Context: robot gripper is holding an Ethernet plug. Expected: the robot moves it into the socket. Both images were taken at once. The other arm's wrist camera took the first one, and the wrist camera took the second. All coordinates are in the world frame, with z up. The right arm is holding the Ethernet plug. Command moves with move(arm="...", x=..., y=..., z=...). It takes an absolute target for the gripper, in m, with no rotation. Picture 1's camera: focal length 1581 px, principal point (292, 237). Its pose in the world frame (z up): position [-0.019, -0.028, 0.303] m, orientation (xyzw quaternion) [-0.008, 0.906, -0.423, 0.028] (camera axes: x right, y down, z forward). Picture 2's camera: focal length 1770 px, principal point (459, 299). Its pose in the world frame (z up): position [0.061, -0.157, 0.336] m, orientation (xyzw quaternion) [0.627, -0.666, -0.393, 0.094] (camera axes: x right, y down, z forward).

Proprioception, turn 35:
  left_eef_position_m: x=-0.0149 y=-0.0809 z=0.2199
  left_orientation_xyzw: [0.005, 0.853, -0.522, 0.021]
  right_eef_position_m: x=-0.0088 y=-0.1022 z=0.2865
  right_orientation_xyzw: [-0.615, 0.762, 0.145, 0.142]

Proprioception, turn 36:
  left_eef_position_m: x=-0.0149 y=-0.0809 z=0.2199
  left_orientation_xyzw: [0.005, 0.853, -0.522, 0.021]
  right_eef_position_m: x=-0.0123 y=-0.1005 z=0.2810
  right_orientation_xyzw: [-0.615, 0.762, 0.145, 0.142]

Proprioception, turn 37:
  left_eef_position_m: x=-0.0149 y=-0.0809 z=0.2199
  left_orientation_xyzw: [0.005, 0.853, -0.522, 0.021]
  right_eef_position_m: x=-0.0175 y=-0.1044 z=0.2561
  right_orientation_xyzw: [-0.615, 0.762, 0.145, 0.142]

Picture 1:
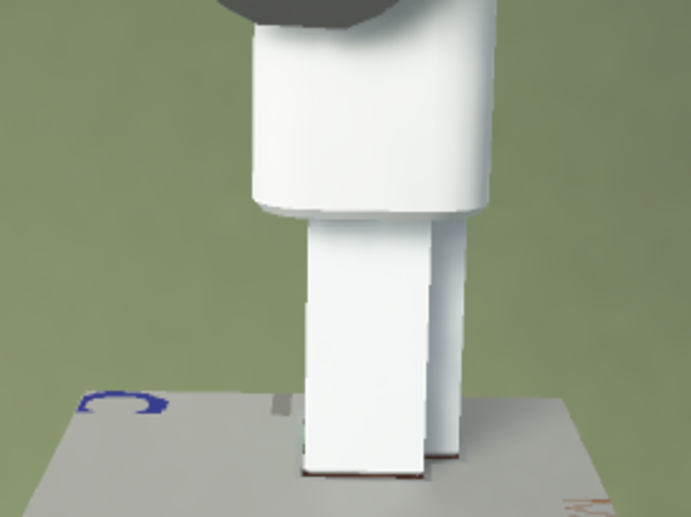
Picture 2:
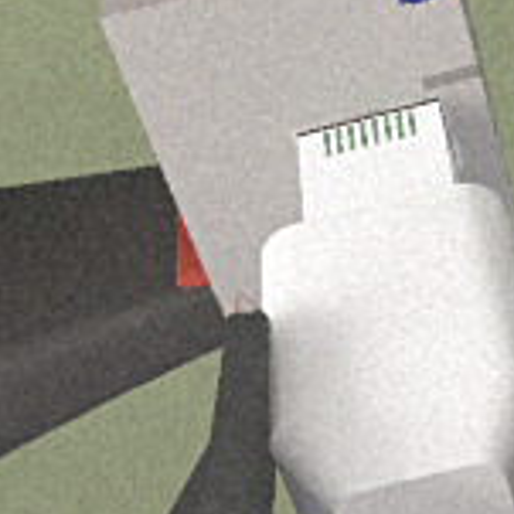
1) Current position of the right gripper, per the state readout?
x=-0.0175 y=-0.1044 z=0.2561
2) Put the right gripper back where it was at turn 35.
move(arm="right", x=-0.0088, y=-0.1022, z=0.2865)
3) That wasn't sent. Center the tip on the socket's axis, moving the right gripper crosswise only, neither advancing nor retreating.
move(arm="right", x=-0.0175, y=-0.1044, z=0.2561)
